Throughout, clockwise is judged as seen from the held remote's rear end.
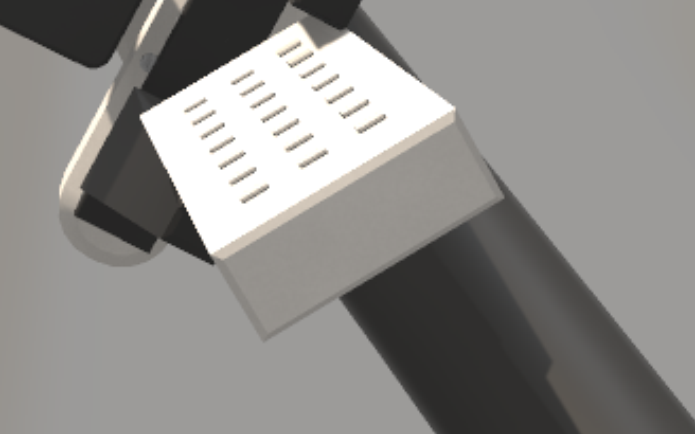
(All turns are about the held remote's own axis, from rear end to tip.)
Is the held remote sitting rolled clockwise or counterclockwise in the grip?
Counterclockwise

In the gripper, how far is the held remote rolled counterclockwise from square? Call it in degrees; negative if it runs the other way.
32
